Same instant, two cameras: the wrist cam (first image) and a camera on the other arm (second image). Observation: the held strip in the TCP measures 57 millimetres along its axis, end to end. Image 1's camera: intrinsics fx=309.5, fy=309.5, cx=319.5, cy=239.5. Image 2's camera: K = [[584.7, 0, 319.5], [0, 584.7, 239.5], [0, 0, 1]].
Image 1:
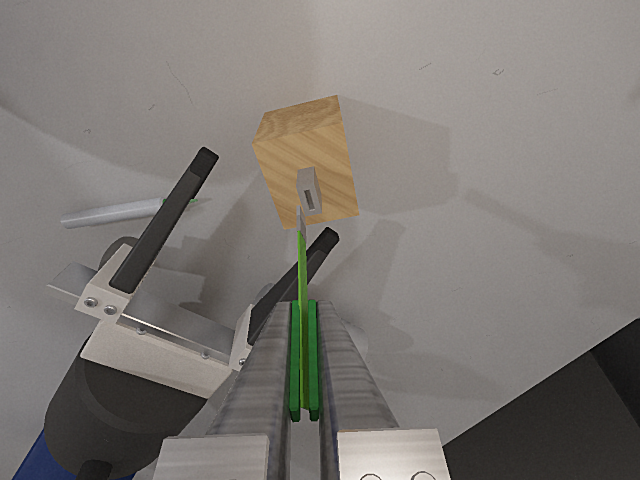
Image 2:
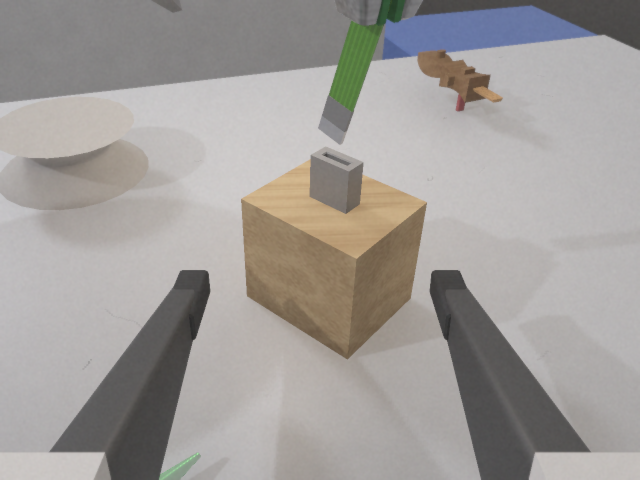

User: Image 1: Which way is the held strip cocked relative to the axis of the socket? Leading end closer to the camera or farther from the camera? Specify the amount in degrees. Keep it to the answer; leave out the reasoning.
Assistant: 16° closer
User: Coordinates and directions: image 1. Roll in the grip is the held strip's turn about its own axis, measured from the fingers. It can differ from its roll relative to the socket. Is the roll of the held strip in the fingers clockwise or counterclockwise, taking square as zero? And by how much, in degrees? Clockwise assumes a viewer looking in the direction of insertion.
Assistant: 13° counterclockwise
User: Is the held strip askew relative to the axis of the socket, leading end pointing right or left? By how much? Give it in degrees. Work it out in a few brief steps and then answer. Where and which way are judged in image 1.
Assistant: Leading end at (301, 212)
50 mm back along its center line: (305, 375)
If it were straight, that would be at (291, 350)
The difference has a component of 14.8 px right
At about 4.56 px/mm, that's 14.8 / 4.56 = 3.2 mm
Its tail end leans asin(3.2 / 50) = 4° that way, so its leading end points left
Final answer: 4° left
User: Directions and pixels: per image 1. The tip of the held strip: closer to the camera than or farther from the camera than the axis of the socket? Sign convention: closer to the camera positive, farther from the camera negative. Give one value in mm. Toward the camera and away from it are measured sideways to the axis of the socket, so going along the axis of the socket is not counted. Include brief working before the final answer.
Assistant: Image 1: leading end at (301, 212), socket at (309, 200)
Image 2: leading end at (330, 135), socket at (336, 158)
Let g be the gap along the axis, d the offset away from image 1's camera, and s the offset to the right in image 1
s ≈ -2.6 mm
In image 1 it looks 4.0 mm out along the axis: 0.53 g + 0.85 d + 0.02 s = 4.0
In image 2 it looks 5.4 mm out along the axis: 0.87 g - 0.39 d + 0.29 s = 5.4
Solving: g = 7.2 mm, d = 0.3 mm
Final answer: -0.3
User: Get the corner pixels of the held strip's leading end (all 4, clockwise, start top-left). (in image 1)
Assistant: (296, 205), (299, 205), (305, 218), (302, 219)
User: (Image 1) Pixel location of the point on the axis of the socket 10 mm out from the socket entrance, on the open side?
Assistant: (308, 217)
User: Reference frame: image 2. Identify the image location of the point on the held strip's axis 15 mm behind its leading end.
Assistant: (346, 85)
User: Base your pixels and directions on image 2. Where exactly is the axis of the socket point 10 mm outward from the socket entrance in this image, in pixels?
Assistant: (338, 122)
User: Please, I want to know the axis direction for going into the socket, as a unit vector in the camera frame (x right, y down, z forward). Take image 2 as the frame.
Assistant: [-0.03, 0.79, 0.61]
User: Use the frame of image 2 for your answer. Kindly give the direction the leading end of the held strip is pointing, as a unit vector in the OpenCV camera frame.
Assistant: [-0.24, 0.64, 0.73]
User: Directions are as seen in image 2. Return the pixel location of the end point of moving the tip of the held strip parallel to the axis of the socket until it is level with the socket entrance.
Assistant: (329, 161)
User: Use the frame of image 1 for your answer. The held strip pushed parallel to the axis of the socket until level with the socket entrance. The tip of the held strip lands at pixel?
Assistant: (301, 200)
